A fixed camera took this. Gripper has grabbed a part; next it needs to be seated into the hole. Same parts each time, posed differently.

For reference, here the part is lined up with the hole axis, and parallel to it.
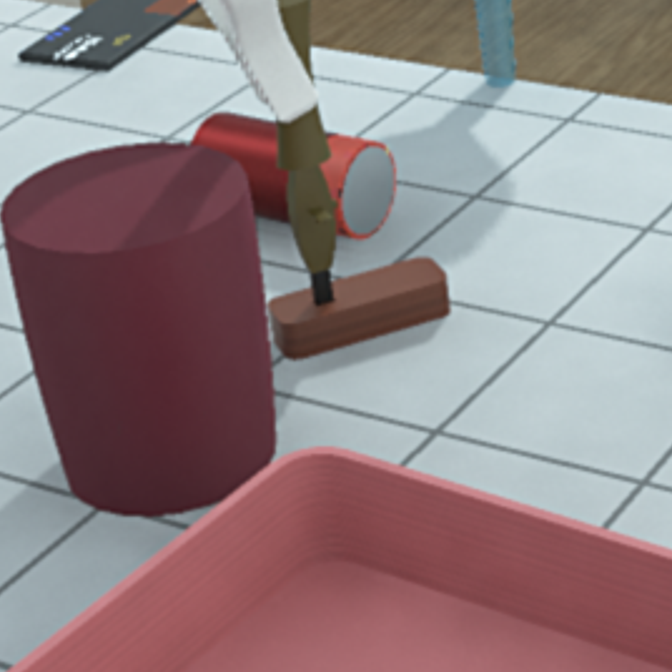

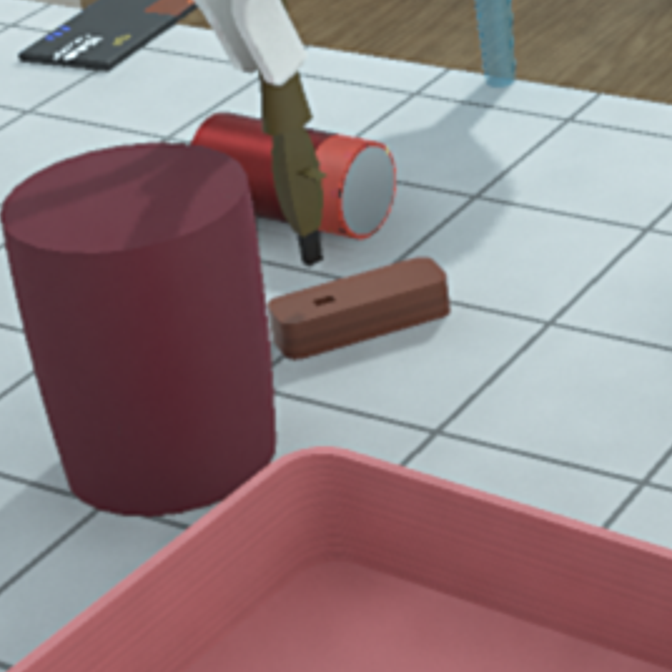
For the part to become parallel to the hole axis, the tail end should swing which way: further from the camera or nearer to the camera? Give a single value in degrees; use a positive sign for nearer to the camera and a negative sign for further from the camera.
-2
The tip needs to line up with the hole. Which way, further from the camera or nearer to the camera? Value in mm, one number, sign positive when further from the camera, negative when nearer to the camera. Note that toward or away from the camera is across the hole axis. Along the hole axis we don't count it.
-3.5
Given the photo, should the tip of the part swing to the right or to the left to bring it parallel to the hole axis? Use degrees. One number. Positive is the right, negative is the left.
-2
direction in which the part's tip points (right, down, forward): [0.08, 0.86, 0.50]

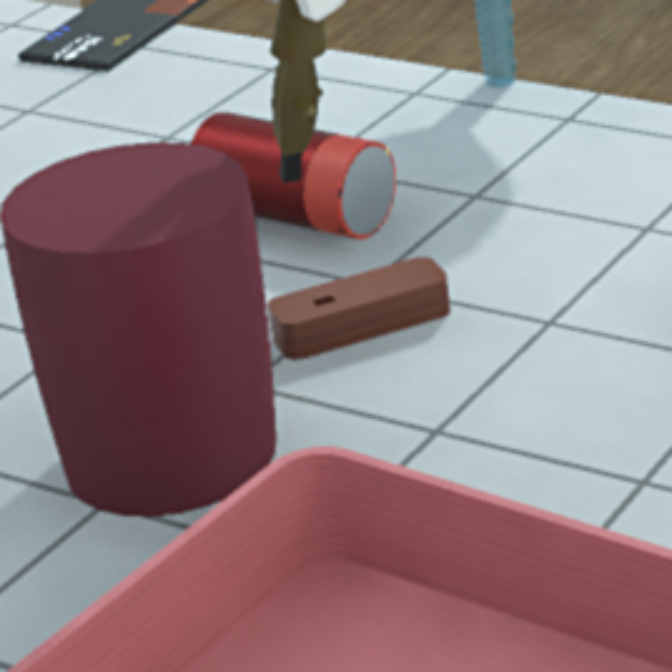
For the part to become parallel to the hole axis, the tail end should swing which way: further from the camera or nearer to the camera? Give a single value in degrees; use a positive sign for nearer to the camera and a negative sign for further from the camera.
-14
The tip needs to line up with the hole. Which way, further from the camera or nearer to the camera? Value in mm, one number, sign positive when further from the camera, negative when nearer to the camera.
-6.0
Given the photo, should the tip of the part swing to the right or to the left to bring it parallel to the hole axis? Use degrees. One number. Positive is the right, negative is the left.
9
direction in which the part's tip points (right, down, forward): [-0.15, 0.75, 0.64]

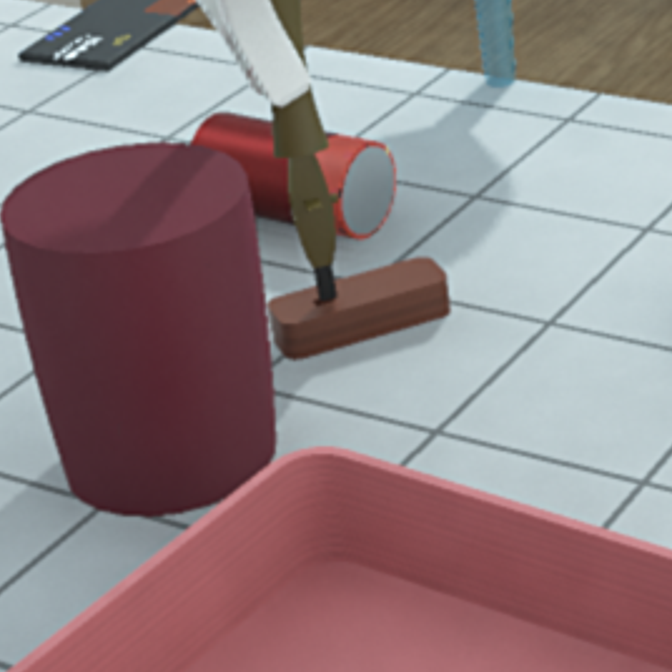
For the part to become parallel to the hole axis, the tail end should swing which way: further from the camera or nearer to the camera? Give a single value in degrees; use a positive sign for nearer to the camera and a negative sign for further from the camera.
8
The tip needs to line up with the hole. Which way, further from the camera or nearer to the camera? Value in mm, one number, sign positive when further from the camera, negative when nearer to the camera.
1.8
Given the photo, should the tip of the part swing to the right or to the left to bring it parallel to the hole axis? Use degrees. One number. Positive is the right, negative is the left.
-2
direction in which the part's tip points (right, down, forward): [0.12, 0.93, 0.35]

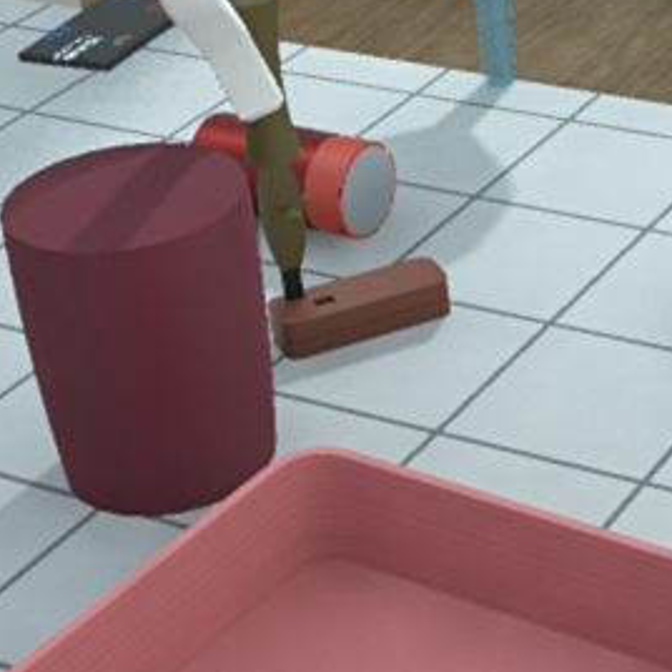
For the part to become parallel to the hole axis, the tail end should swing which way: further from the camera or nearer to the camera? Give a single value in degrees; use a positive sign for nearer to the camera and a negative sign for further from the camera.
0
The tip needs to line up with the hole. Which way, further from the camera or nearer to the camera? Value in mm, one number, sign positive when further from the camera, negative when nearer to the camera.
-3.4
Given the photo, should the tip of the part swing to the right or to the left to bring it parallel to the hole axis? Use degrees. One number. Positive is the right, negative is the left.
0
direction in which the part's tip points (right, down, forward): [0.05, 0.88, 0.47]

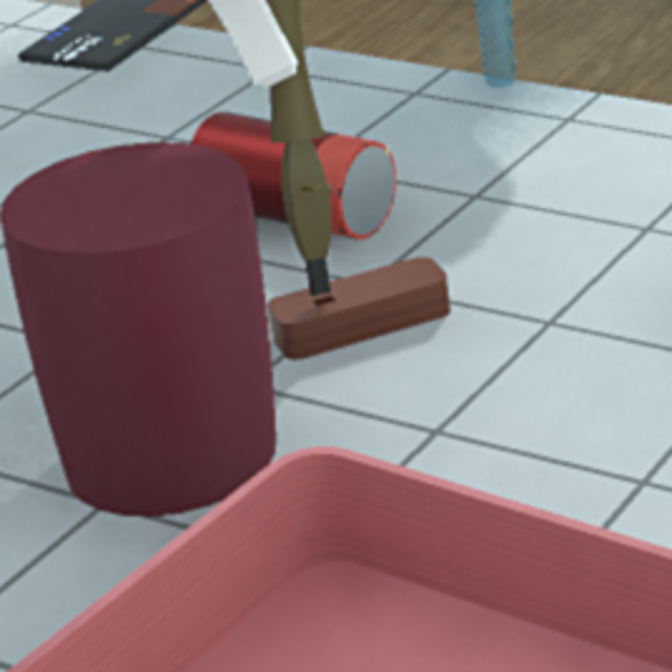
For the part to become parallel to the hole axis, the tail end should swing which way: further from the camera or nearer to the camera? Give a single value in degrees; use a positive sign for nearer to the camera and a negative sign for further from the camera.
20
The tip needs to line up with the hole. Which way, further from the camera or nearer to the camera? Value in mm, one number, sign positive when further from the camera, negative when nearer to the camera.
1.5
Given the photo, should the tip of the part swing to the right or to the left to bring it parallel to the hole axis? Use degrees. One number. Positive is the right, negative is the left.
0
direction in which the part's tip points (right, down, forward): [0.12, 0.98, 0.15]

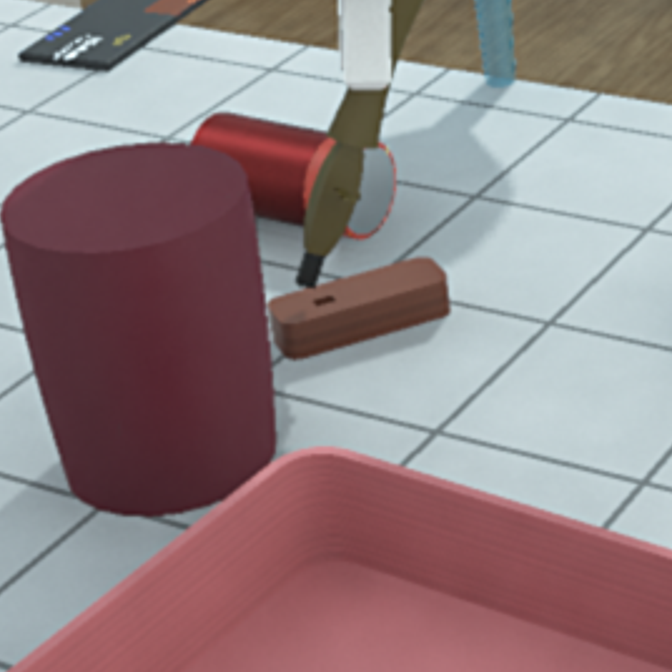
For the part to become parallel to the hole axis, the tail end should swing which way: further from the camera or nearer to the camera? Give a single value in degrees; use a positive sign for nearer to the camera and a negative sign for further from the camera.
9
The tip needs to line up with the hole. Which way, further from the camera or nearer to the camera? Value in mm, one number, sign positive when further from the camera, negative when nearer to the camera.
0.6
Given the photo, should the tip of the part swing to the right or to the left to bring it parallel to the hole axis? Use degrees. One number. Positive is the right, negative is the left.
25
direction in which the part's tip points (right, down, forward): [-0.33, 0.91, 0.24]

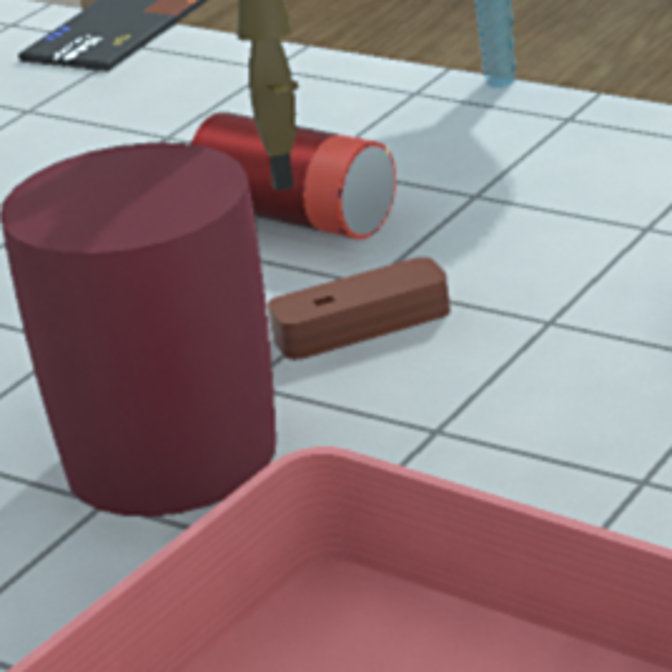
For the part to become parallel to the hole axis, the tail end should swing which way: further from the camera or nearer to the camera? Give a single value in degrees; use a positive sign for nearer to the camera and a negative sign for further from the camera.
8
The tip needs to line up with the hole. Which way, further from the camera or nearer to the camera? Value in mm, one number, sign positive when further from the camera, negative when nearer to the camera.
-8.8
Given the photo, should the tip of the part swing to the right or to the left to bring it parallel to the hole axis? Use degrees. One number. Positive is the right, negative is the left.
1
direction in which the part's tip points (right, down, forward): [0.06, 0.94, 0.34]
